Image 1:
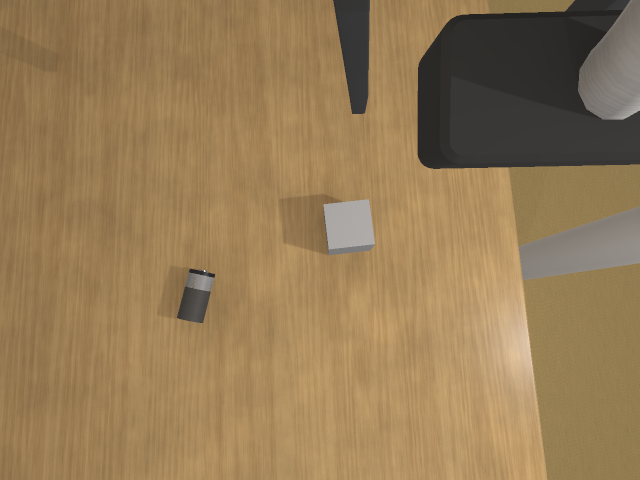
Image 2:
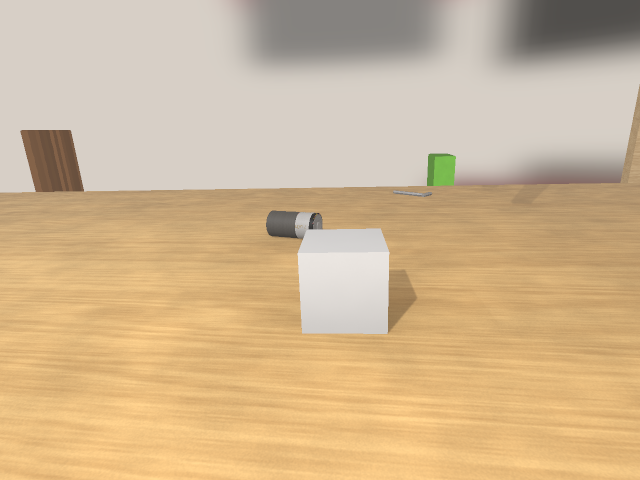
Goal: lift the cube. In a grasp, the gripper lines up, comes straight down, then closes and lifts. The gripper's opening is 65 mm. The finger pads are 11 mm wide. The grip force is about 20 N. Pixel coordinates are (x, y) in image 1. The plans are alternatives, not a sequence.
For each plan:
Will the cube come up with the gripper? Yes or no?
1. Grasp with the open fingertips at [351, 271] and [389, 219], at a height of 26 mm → No
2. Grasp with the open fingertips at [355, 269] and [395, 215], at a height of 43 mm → No
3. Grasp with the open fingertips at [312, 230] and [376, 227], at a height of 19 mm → Yes
